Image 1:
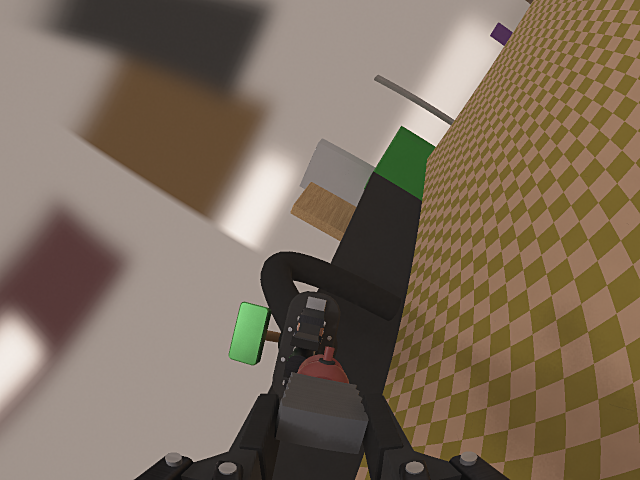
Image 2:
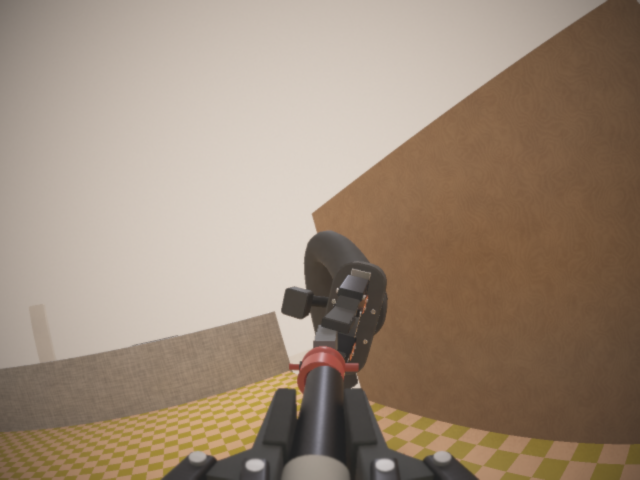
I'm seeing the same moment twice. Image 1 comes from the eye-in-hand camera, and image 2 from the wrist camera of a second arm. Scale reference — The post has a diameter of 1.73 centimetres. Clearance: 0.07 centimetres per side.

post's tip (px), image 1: (297, 367)
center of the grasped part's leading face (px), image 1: (320, 376)
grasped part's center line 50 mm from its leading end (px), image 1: (321, 408)
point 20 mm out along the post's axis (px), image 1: (295, 374)
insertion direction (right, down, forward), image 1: [0.00, 0.23, 0.97]
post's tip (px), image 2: (324, 381)
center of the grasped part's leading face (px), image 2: (320, 382)
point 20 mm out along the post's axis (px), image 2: (326, 365)
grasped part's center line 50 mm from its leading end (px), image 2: (326, 352)
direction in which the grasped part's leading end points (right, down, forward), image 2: [-0.09, -0.01, -1.00]
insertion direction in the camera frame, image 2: [-0.05, 0.00, -1.00]
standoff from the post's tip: 27 mm
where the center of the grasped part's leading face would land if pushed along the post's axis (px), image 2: (317, 407)
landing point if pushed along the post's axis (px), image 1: (320, 367)
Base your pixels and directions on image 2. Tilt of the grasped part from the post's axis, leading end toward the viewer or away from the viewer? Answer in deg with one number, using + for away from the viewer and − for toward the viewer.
0
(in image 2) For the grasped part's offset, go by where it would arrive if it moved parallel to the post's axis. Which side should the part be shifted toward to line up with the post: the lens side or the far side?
the lens side
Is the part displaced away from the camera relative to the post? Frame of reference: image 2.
Yes
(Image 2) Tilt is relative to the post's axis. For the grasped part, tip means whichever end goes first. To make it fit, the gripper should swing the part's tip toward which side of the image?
Right
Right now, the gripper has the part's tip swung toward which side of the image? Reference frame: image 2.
Left
